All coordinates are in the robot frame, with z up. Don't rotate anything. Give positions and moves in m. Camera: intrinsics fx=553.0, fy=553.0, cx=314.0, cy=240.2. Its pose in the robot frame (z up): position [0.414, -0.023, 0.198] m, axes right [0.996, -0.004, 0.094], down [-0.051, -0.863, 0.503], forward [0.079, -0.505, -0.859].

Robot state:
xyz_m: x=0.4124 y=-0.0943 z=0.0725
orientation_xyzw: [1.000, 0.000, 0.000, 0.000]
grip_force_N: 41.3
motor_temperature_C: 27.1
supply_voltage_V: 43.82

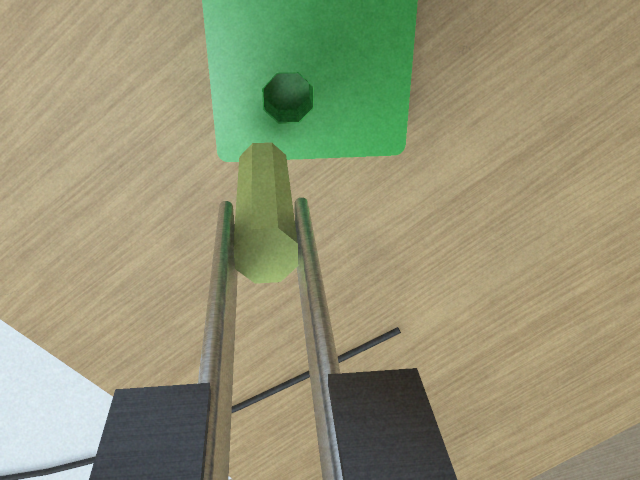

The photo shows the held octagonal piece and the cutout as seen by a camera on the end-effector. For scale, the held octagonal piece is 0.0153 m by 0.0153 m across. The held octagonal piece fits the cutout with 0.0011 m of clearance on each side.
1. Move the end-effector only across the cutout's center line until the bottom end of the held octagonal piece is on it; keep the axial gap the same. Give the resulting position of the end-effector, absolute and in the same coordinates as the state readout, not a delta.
x=0.4225 y=-0.0798 z=0.0725
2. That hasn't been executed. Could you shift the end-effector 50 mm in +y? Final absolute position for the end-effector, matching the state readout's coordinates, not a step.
x=0.4124 y=-0.0443 z=0.0725
